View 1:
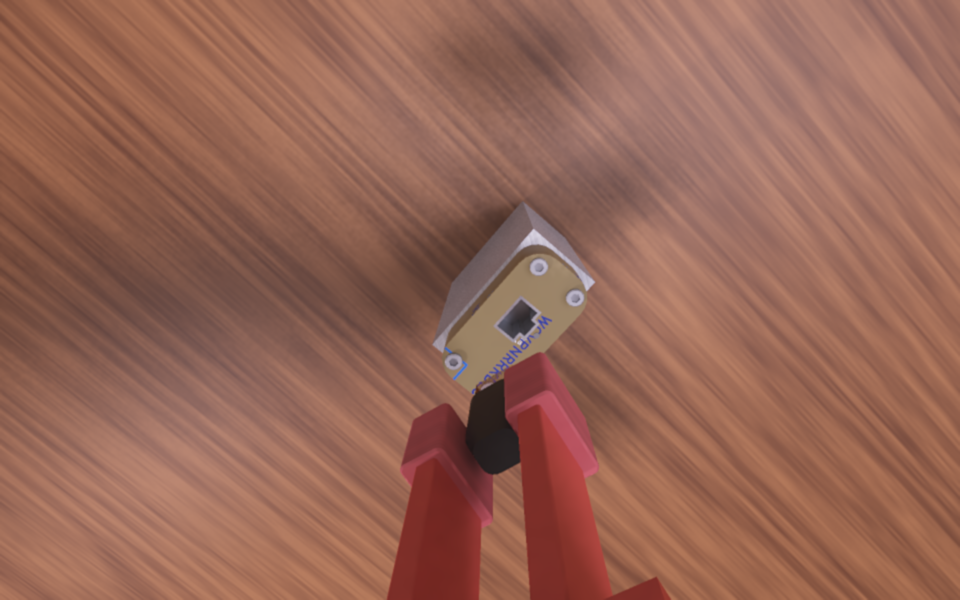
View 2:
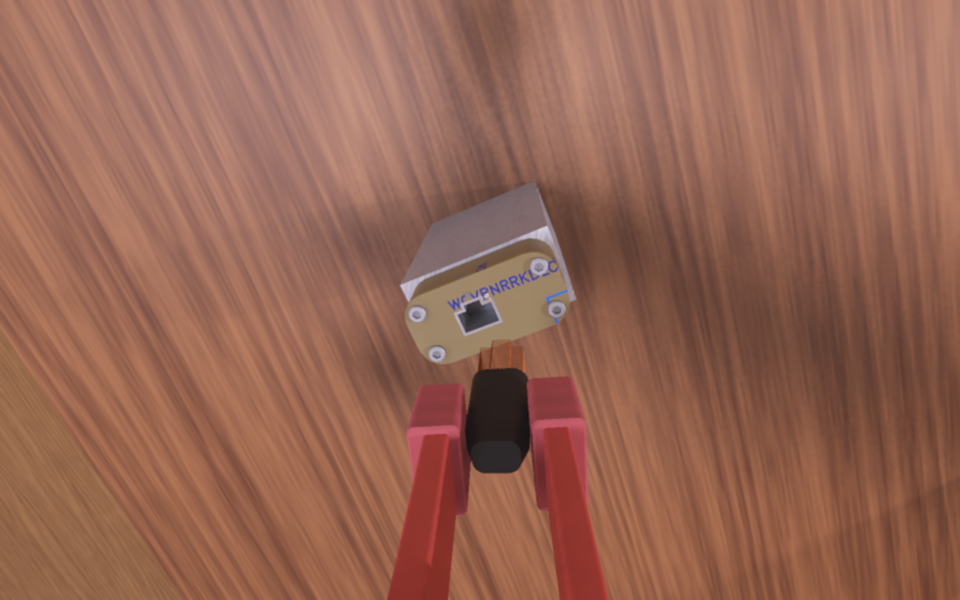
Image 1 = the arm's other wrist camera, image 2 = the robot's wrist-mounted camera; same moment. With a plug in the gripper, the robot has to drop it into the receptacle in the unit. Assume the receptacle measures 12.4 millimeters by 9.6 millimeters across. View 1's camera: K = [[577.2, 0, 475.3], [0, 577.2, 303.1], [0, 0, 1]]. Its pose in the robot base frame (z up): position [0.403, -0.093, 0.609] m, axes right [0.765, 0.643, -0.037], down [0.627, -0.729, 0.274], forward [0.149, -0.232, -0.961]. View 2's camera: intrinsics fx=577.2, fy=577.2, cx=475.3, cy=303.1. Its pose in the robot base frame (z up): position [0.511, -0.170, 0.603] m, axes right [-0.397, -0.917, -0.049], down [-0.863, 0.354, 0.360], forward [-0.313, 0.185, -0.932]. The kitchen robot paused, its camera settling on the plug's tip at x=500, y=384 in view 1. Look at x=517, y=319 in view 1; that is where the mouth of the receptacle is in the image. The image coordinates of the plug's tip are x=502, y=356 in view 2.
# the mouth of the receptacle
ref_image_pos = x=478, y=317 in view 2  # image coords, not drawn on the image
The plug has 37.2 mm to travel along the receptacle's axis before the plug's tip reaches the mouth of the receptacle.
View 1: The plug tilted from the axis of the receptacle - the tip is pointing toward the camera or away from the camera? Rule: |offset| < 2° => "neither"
away
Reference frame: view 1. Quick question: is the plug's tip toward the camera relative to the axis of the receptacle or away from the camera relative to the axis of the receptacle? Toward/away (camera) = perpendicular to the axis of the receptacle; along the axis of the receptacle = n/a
away
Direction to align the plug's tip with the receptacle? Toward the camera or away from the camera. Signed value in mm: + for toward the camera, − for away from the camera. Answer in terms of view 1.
7
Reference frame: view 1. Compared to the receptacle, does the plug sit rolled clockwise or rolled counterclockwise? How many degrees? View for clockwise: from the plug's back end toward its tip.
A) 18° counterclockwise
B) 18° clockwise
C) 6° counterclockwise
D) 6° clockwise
B
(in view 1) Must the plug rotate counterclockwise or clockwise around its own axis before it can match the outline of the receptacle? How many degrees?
counterclockwise, 18°
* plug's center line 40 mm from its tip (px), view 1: x=499, y=448
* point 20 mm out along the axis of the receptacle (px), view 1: x=519, y=339
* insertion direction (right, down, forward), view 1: [0.04, -0.27, 0.96]
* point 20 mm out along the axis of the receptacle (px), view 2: x=475, y=342
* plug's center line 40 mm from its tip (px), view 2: x=496, y=452
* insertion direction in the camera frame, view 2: [0.05, -0.36, 0.93]
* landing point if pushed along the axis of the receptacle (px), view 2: x=503, y=307
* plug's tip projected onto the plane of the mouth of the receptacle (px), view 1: x=499, y=339
